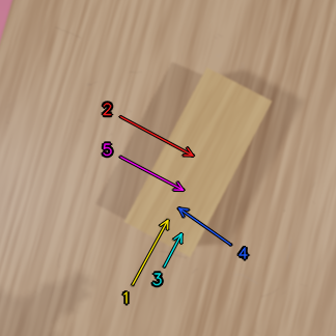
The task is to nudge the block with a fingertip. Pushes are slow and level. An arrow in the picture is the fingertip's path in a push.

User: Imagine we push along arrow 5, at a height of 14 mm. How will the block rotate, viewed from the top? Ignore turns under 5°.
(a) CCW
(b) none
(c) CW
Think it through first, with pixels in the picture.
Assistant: The push goes from (120, 156) to (183, 190).
In the picture, it goes mostly right.
The center of mass is at (200, 160).
The push's line passes below the center of mass.
Pushing right, below the center of mass, turns it counterclockwise.
Answer: a
